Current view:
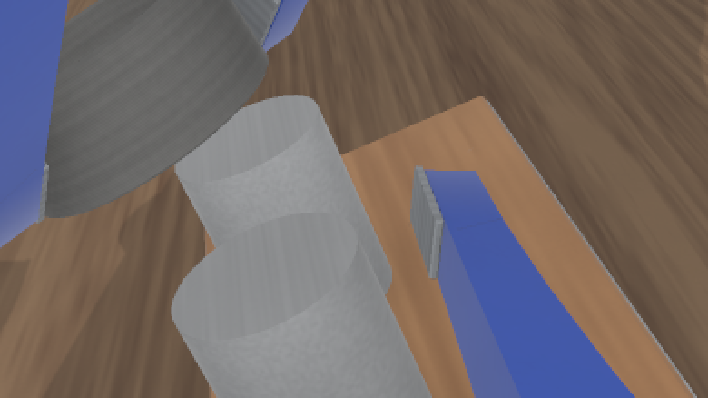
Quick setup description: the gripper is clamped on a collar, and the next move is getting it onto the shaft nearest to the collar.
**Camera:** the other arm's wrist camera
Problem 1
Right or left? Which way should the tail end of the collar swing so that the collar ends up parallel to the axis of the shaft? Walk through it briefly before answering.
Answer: Leading end at x=152, y=131
10 mm back along its center line: x=105, y=63
If it were straight, that would be at x=114, y=59
The difference has a component of 10.2 px left
At about 8.56 px/mm, that's 10.2 / 8.56 = 1.2 mm
Its tail end leans asin(1.2 / 10) = 7° that way, so its leading end points right
=> right
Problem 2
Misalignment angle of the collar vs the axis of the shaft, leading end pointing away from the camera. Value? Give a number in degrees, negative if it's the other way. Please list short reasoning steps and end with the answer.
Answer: If it were straight, the collar would be seen about 71° from end-on
It's seen about 75° from end-on
Its tail end leans 75 - 71 = 4° farther from the camera, so its leading end points closer to the camera
=> -4
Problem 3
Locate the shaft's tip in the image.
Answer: x=262, y=272
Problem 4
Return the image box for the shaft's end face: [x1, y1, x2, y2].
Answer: [172, 212, 357, 340]
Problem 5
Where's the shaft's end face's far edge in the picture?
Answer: x=240, y=233
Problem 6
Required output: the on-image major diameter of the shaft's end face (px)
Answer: 202 px
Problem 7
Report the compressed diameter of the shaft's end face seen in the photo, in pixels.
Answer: 98 px
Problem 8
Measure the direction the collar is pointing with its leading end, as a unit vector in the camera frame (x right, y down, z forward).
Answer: [0.53, 0.78, 0.33]
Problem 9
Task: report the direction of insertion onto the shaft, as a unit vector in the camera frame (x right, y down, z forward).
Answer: [0.42, 0.81, 0.40]
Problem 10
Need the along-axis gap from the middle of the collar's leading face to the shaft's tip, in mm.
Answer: 23.4 mm
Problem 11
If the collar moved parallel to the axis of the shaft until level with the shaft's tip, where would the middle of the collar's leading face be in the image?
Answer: x=233, y=282
